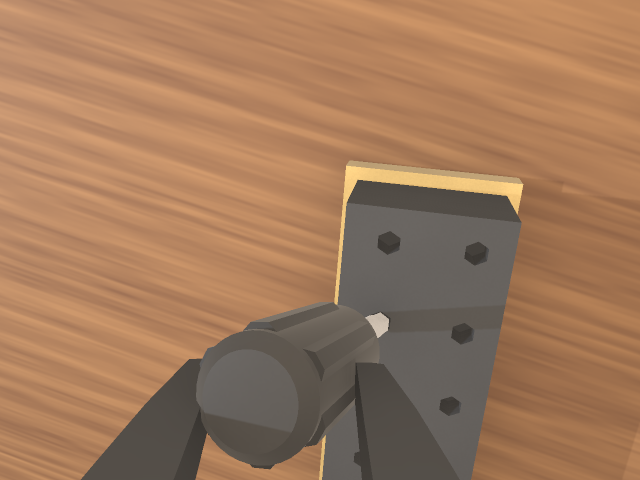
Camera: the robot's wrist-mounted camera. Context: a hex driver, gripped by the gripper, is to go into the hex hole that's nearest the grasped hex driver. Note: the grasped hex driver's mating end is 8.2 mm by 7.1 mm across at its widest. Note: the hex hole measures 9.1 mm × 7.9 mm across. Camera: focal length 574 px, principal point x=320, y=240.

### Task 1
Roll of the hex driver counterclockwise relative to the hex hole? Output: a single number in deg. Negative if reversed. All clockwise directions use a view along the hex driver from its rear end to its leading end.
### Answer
2
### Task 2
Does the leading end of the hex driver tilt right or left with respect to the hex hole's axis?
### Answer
right
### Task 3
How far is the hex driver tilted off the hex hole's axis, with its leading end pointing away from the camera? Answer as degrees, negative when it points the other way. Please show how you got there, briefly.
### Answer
Leading end at x=379, y=323
50 mm back along its center line: x=344, y=343
If it were straight, that would be at x=366, y=401
The difference has a component of 46.2 px toward the camera
At about 2.98 px/mm, that's 46.2 / 2.98 = 15.5 mm
Its rear end leans asin(15.5 / 50) = 18° that way, so its leading end points away from the camera
So: 18
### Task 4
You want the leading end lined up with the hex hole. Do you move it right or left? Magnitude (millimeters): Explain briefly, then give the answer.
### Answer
Leading end at x=379, y=323, hex hole at x=379, y=322
Gap along the axis ≈ 1.3 mm
Pushed straight in, it lands at x=379, y=321
Its miss has a component of 0.1 px left
Scale that way ≈ 2.69 px/mm
Offset = 0.1 / 2.69 = 0.0 mm
So: 0.0 mm
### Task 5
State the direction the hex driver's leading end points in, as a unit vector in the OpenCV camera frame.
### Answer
[0.30, 0.02, 0.96]
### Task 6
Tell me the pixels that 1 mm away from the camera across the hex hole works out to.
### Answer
2.4
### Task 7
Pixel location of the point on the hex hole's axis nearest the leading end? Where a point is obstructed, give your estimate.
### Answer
x=379, y=323
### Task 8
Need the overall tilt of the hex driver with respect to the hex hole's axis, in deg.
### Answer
21
